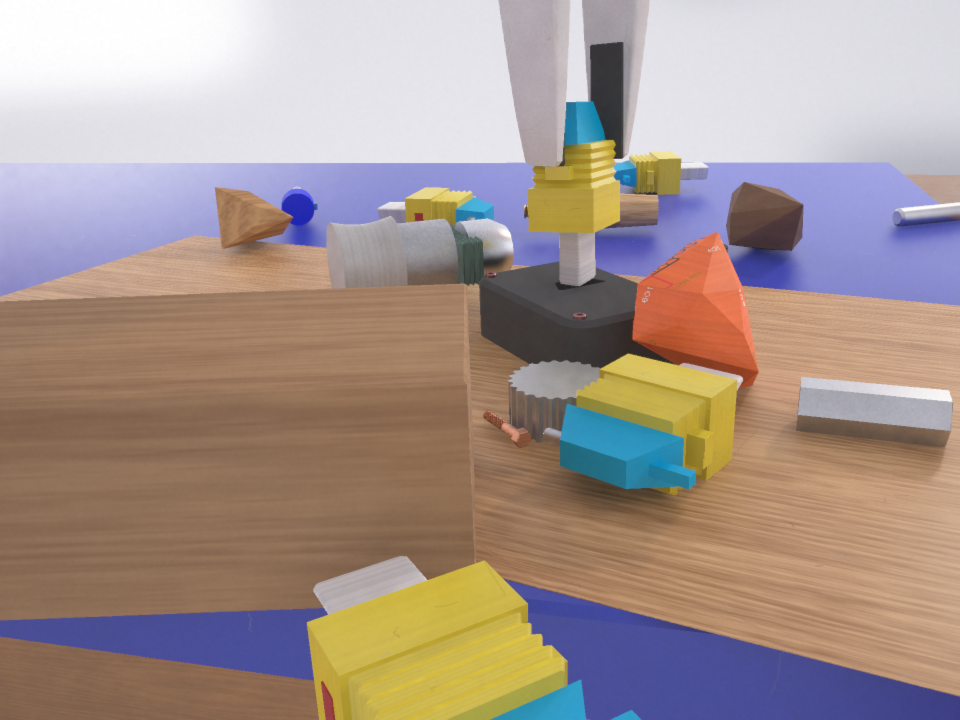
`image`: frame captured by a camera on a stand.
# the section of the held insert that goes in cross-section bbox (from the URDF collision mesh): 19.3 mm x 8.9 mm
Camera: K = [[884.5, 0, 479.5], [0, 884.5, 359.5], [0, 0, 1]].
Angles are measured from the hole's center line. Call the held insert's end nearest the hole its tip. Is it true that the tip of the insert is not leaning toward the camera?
No
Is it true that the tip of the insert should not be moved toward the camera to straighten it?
Yes
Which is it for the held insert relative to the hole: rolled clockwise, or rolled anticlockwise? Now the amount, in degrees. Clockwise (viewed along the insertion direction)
Anticlockwise, 38.1°
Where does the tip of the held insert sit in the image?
(576, 280)
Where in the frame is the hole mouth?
(576, 282)
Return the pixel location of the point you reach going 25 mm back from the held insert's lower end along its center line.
(575, 211)
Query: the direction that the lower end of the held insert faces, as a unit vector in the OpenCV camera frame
[0.04, 0.96, 0.27]
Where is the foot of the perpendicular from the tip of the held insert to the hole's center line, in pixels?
(576, 280)
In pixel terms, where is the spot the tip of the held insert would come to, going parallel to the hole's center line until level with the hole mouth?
(576, 282)
